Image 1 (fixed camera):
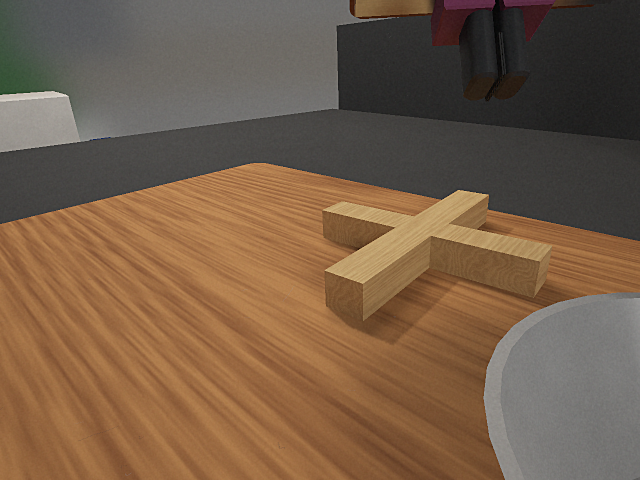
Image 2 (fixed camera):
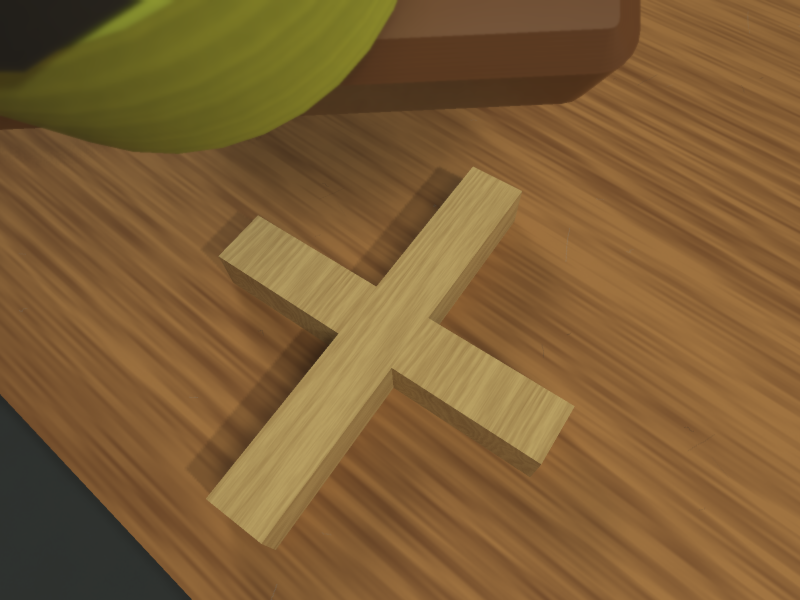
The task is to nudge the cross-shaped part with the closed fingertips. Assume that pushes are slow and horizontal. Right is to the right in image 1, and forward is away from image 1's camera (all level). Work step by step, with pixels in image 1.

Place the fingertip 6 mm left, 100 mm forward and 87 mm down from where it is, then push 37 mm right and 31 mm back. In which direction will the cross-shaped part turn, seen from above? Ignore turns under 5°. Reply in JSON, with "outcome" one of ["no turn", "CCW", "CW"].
Center of mass: (421, 241)
Path: (422, 203) to (487, 216)
Looking along the push, its line passes 55 mm left of the center of mass.
Pushing on the left turns it clockwise.
Answer: {"outcome": "CW"}
